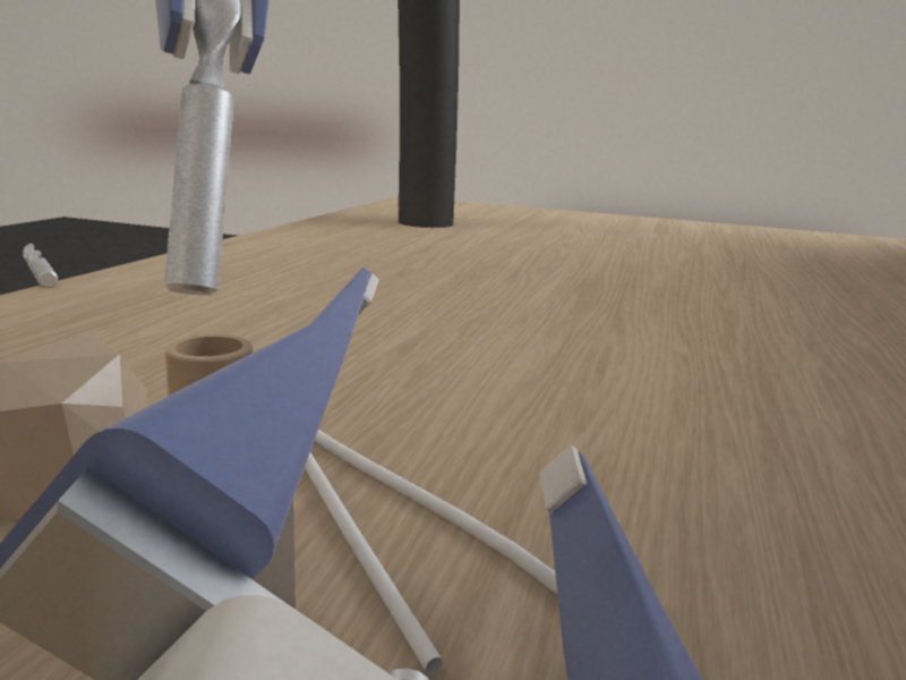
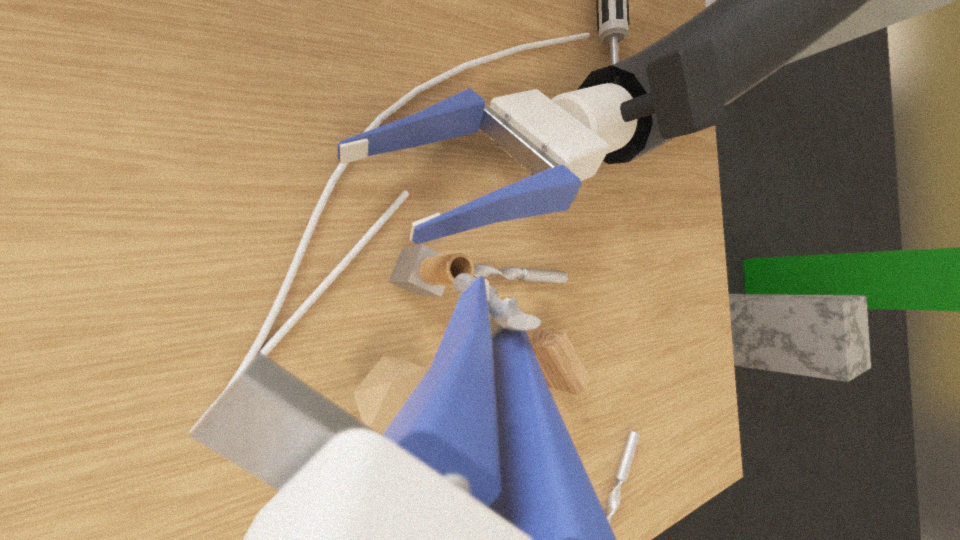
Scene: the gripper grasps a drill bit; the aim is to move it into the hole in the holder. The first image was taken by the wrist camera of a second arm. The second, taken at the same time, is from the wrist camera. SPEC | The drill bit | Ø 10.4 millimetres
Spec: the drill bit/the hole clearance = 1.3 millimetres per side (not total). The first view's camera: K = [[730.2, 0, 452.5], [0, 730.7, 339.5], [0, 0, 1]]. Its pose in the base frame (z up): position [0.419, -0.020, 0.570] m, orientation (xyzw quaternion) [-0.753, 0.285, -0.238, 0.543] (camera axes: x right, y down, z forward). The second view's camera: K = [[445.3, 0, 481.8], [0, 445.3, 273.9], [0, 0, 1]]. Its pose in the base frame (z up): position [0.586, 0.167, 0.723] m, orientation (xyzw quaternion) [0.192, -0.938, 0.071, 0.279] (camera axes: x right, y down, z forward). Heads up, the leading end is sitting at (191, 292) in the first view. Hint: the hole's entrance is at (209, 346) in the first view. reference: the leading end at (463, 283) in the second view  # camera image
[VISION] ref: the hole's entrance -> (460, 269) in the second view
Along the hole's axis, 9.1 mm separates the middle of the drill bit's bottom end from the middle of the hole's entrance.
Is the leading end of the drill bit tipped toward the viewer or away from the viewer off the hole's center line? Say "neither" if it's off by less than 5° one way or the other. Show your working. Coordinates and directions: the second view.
Leading end at (463, 283)
50 mm back along its center line: (487, 299)
If it were straight, that would be at (527, 282)
The difference has a component of 34.9 px toward the viewer
At about 2.03 px/mm, that's 34.9 / 2.03 = 17.2 mm
Its rear end leans asin(17.2 / 50) = 20° that way, so its leading end points away from the viewer
Answer: away

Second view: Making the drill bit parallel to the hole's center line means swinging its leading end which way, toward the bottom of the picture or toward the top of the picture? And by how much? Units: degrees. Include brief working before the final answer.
Leading end at (463, 283)
50 mm back along its center line: (487, 299)
If it were straight, that would be at (527, 282)
The difference has a component of 14.2 px toward the bottom of the picture
At about 2.52 px/mm, that's 14.2 / 2.52 = 5.6 mm
Its rear end leans asin(5.6 / 50) = 6° that way, so its leading end points toward the top of the picture
Answer: down, 6°

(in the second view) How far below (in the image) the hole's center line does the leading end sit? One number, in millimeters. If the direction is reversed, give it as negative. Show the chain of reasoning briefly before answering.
Leading end at (463, 283), hole at (460, 269)
Gap along the axis ≈ 9.1 mm
Pushed straight in, it lands at (454, 283)
Its miss has a component of 14.3 px toward the bottom of the picture
Scale that way ≈ 1.93 px/mm
Offset = 14.3 / 1.93 = 7.4 mm
Answer: 7.4

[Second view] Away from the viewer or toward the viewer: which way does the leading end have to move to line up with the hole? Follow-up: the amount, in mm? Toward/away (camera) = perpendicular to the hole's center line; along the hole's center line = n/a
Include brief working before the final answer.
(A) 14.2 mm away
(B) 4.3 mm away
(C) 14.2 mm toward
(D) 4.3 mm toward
The second view: leading end at (463, 283), hole at (460, 269)
The first view: leading end at (191, 292), hole at (209, 346)
Let g be the gap along the axis, d the offset away from the second view's camera, and s the offset downward in the second view
s ≈ 7.4 mm
In the second view it looks 0.7 mm out along the axis: 0.51 g + 0.86 d - 0.03 s = 0.7
In the first view it looks 11.1 mm out along the axis: 0.95 g - 0.24 d + 0.19 s = 11.1
Solving: g = 9.1 mm, d = -4.3 mm
Answer: B

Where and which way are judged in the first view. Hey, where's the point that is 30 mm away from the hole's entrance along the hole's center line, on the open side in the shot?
(201, 193)

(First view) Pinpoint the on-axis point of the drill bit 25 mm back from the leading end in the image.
(201, 172)

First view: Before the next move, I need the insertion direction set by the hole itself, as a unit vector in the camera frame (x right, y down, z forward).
[-0.05, 0.95, 0.30]

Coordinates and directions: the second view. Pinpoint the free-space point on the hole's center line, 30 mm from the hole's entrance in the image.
(493, 266)

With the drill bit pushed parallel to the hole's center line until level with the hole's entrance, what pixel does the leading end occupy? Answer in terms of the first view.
(193, 334)

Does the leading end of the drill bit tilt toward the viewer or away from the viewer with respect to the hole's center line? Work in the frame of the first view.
toward

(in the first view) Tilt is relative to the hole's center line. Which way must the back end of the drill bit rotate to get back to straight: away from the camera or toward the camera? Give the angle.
Toward the camera, 20°
